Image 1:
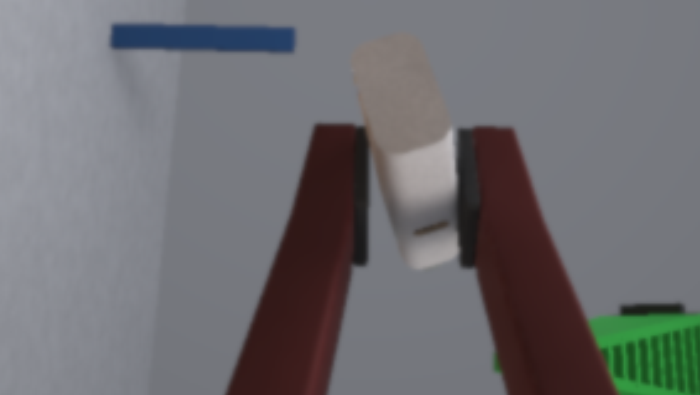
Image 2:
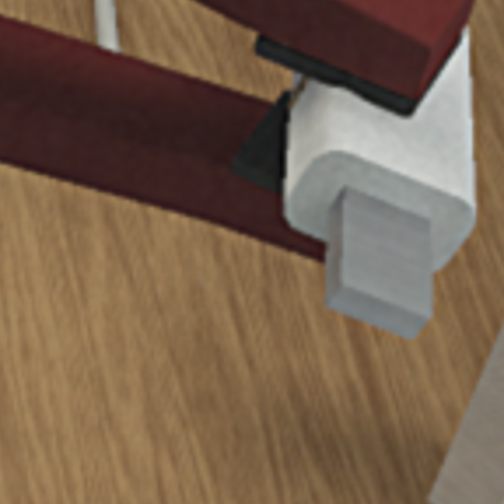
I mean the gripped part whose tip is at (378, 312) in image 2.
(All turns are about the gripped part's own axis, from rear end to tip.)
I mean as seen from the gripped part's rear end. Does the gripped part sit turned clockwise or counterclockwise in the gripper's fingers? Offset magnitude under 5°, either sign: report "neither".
counterclockwise
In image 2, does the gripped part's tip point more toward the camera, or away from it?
toward
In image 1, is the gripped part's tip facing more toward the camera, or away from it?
away
